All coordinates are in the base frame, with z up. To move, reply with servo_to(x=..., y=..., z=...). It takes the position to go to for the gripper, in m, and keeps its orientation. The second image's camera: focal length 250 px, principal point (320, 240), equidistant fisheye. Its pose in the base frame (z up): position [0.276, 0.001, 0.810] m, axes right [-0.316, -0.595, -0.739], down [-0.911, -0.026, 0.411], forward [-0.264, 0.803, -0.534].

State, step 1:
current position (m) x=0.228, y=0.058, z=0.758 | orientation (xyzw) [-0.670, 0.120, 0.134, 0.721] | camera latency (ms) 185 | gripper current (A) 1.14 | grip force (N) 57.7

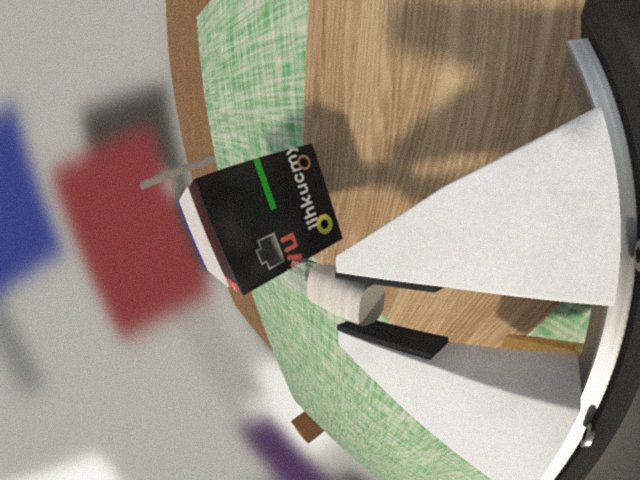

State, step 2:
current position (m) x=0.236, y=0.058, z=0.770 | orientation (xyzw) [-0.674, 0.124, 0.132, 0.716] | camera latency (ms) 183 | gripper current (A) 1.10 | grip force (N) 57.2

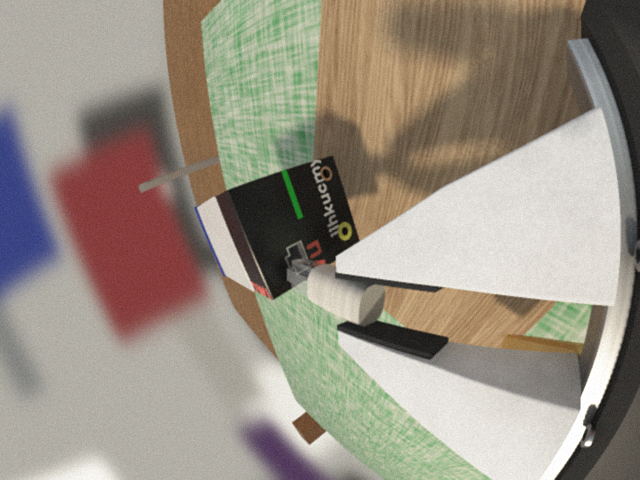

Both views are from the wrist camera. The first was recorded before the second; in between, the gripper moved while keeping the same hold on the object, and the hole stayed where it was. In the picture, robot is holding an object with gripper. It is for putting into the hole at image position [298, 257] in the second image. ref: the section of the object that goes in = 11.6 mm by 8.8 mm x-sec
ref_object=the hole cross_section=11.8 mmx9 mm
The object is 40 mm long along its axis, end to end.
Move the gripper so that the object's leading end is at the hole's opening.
servo_to(x=0.240, y=0.063, z=0.764)
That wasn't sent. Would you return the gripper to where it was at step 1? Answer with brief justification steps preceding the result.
Now at x=0.236, y=0.058, z=0.770
Move by x=-0.008, y=0.000, z=-0.012
x: 0.236 - 0.008 = 0.228
y: 0.058 + 0.000 = 0.058
z: 0.770 - 0.012 = 0.758
Answer: servo_to(x=0.228, y=0.058, z=0.758)
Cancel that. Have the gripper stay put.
servo_to(x=0.236, y=0.058, z=0.770)
